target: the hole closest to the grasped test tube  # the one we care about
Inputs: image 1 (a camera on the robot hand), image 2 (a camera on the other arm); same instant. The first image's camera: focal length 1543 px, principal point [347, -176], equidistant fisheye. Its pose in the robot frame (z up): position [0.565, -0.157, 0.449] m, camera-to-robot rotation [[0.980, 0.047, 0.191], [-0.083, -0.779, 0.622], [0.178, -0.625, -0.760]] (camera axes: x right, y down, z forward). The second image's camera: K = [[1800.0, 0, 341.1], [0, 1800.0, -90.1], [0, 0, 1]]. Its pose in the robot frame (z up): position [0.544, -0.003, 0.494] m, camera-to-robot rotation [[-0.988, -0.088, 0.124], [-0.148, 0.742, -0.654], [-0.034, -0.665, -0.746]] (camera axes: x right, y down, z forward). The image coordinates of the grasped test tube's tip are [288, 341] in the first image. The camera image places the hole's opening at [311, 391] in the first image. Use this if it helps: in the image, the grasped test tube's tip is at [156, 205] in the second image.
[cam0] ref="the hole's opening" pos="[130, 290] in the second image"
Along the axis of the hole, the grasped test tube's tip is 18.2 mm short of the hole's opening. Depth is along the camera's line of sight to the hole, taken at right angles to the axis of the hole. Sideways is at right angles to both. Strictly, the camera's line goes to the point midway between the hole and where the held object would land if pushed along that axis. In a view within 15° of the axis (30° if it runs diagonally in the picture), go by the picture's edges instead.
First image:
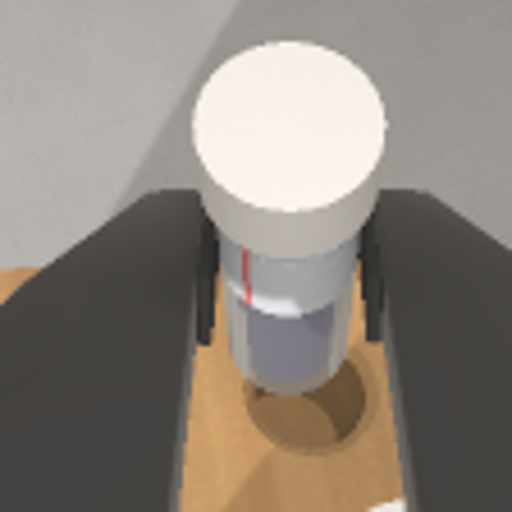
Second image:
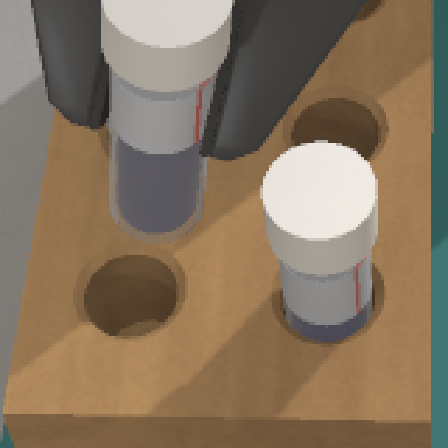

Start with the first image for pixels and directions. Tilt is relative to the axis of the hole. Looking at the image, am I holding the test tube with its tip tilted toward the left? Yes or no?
No

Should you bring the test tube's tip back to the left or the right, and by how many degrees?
The left, 8°

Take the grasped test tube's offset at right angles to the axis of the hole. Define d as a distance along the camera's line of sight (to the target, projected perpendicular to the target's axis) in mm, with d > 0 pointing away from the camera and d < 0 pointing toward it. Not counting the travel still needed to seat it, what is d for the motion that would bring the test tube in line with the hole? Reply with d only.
3

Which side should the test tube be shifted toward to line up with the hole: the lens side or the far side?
the far side
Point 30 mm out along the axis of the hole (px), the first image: [367, 279]
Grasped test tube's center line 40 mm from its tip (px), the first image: [289, 130]
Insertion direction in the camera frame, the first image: [-0.18, 0.63, 0.76]
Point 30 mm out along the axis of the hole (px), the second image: [96, 151]
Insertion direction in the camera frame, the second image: [0.03, 0.67, 0.75]
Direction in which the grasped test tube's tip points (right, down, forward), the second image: [-0.10, 0.63, 0.77]
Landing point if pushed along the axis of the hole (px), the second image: [173, 287]
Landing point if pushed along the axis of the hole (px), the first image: [261, 402]
